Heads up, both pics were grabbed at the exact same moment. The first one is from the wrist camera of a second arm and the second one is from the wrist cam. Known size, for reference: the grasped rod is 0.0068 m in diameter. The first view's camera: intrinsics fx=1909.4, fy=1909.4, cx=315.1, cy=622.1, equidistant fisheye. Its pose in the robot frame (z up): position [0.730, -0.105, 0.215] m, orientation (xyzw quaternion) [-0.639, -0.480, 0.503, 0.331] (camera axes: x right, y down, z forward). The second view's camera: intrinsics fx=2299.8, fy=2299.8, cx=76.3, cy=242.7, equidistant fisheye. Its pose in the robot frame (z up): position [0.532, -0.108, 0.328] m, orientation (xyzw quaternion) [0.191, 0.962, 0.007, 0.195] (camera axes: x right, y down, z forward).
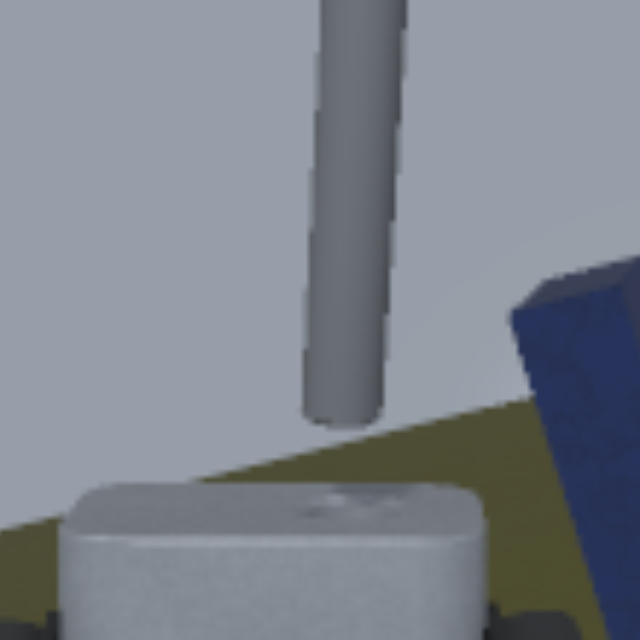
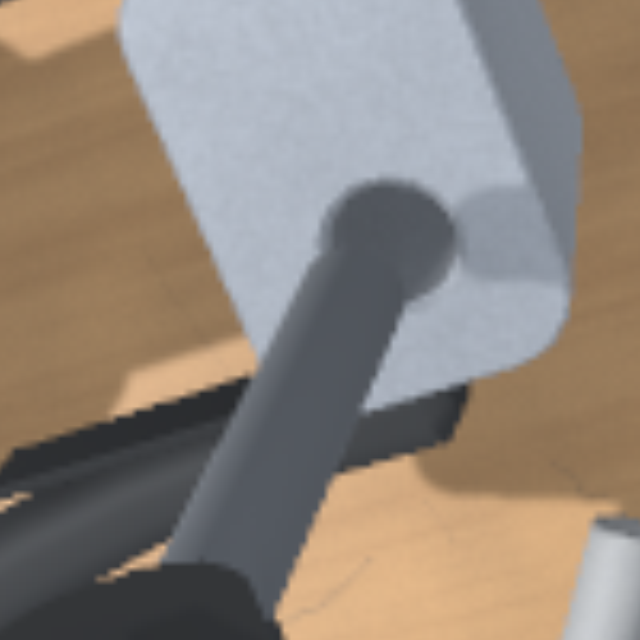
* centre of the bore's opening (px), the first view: (350, 507)
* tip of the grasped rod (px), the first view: (341, 417)
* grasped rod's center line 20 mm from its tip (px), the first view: (354, 182)
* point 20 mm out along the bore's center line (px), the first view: (351, 272)
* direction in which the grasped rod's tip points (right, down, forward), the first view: [-0.05, 0.91, 0.41]
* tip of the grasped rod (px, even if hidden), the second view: (355, 289)
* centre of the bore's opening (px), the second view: (391, 247)
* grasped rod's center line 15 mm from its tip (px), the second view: (298, 412)
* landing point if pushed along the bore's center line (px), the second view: (369, 243)
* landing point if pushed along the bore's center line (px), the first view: (341, 510)
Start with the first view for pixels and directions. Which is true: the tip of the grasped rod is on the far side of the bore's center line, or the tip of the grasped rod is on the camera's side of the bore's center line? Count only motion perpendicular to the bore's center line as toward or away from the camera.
camera's side
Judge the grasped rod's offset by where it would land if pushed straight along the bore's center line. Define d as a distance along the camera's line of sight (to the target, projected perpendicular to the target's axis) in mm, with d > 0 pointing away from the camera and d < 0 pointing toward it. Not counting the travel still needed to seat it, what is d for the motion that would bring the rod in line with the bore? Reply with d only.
1.3
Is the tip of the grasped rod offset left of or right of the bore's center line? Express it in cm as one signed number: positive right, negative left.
-0.08
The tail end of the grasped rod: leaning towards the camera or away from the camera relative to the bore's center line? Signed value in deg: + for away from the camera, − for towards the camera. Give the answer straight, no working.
-8
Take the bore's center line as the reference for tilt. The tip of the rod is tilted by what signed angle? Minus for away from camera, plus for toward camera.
-8°
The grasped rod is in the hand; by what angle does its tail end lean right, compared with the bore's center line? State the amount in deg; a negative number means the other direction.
+3
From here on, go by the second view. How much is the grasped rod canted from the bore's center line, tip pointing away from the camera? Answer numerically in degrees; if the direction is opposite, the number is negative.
-7
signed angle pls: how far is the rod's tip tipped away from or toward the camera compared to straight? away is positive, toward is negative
-7°
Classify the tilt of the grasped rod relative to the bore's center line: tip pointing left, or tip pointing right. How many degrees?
5 degrees right
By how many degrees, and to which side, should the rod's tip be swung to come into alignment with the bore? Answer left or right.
5 degrees, left
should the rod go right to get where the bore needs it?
yes
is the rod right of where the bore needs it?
no
